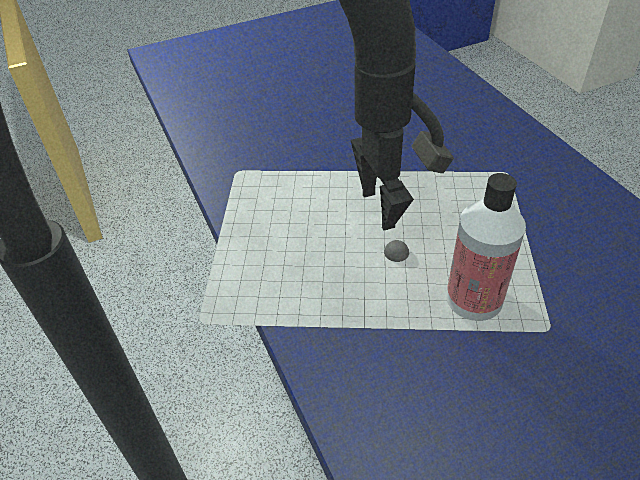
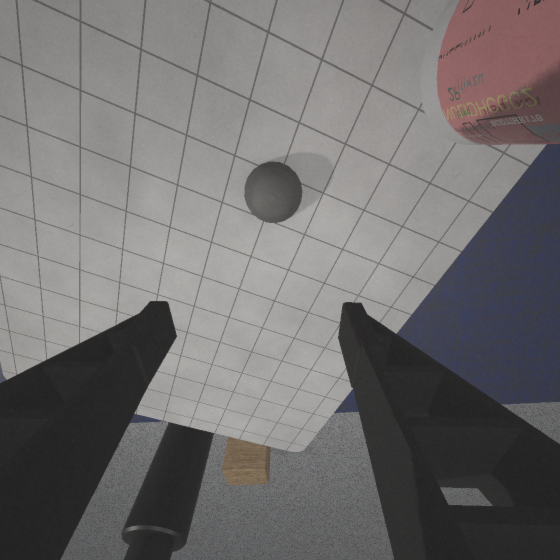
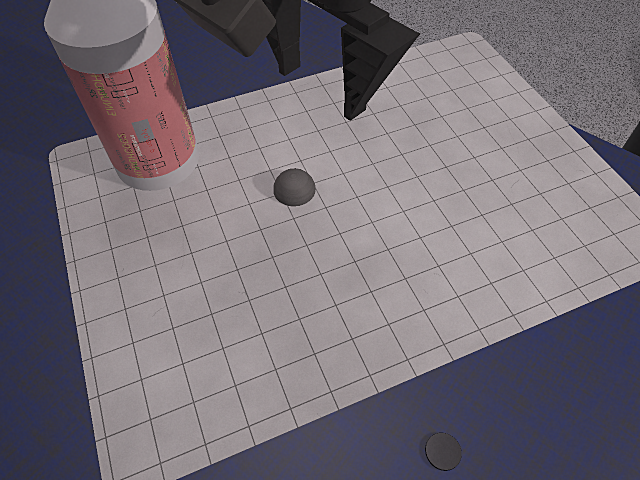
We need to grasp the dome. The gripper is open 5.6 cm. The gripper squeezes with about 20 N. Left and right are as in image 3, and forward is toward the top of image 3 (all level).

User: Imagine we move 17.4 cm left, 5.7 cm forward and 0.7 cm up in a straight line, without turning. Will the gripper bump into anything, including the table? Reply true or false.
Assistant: true
